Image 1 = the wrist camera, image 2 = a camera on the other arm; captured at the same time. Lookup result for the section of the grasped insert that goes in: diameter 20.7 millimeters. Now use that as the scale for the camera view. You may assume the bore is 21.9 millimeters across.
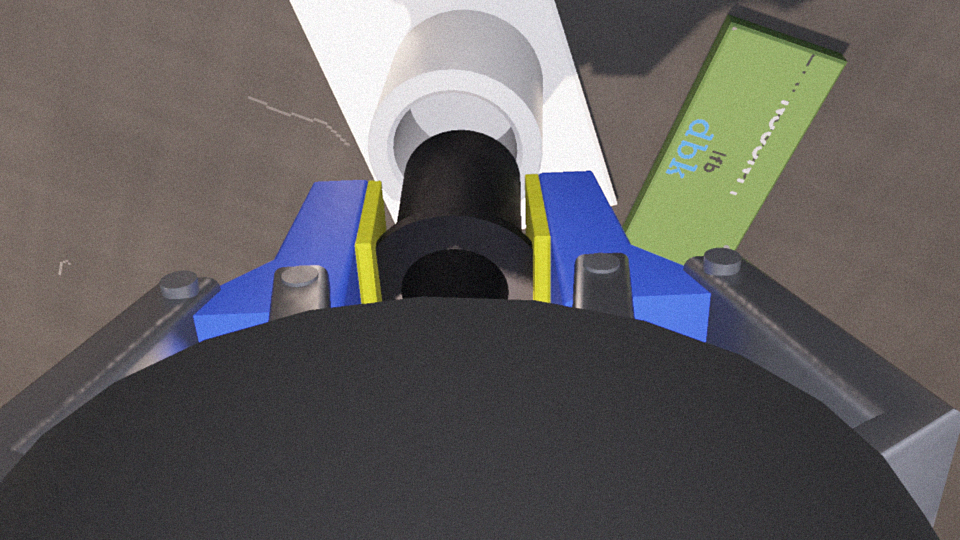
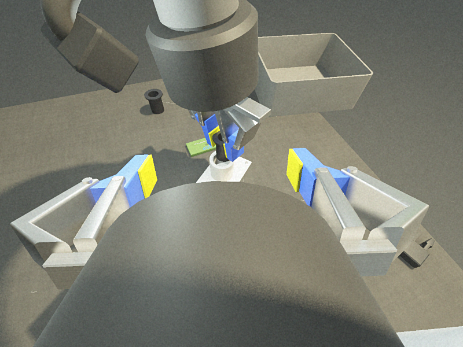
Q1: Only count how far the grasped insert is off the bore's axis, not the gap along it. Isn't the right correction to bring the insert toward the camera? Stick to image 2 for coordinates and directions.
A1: Yes
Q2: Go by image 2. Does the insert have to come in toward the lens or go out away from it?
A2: in
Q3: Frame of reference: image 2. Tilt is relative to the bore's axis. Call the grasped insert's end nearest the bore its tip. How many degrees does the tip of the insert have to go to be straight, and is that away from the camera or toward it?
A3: 3.2°, away from the camera
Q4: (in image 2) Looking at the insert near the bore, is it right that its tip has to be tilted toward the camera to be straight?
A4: No
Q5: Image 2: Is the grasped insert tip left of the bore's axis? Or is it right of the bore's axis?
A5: right
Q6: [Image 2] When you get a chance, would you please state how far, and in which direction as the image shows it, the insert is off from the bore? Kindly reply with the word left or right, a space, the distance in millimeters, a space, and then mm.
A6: right 3.0 mm
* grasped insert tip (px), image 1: (462, 181)
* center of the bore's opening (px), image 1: (454, 153)
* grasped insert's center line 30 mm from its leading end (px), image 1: (455, 287)
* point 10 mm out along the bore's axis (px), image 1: (449, 182)
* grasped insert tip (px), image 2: (224, 155)
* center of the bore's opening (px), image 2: (222, 158)
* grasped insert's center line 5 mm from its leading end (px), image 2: (224, 152)
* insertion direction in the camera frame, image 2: [-0.01, 0.58, 0.82]
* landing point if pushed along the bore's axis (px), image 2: (224, 156)
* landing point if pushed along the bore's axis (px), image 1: (462, 179)
